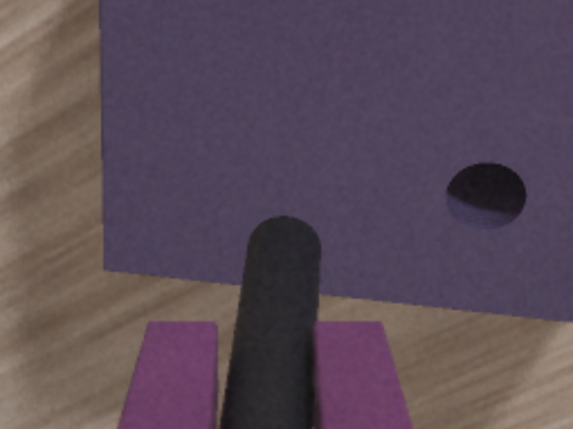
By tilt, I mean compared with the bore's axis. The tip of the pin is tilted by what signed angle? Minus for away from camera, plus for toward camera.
-5°
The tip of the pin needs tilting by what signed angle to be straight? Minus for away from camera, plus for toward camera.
+5°
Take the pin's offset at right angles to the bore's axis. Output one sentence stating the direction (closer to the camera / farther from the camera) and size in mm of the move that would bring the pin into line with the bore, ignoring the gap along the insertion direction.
Move it 9.5 mm farther from the camera.
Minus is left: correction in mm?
27.2 mm
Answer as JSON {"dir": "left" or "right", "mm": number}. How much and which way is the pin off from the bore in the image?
{"dir": "left", "mm": 27.2}
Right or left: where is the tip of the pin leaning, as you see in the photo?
left
